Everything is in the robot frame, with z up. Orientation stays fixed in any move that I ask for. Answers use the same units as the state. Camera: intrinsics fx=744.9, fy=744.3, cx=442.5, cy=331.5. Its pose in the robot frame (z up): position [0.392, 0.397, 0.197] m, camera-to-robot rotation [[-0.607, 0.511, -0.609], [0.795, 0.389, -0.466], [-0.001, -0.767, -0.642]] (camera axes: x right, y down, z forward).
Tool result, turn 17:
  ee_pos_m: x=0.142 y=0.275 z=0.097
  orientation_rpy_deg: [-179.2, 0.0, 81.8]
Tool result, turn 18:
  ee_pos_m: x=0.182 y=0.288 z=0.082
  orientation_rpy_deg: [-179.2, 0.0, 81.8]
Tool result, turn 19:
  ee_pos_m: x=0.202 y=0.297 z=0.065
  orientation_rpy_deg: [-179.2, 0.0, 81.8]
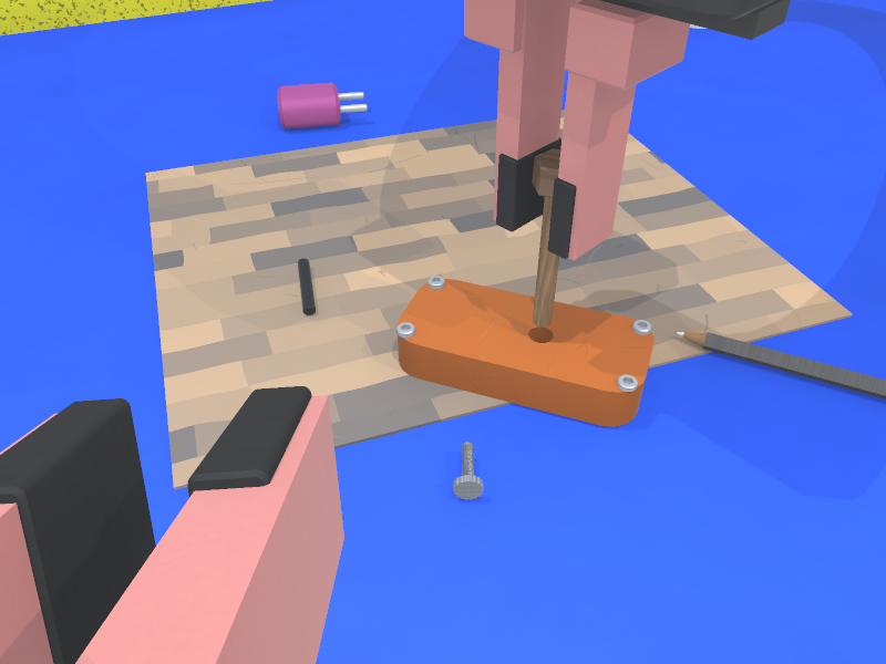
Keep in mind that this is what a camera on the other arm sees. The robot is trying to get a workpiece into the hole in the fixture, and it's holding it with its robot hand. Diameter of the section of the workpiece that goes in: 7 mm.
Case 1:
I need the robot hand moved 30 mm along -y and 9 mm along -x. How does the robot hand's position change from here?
x=-0.009 y=-0.030 z=0.000

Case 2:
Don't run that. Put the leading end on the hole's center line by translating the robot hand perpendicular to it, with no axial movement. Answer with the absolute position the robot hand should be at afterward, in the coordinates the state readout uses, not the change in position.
x=0.201 y=0.297 z=0.065

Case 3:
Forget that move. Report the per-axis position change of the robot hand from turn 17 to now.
x=0.060 y=0.022 z=-0.032
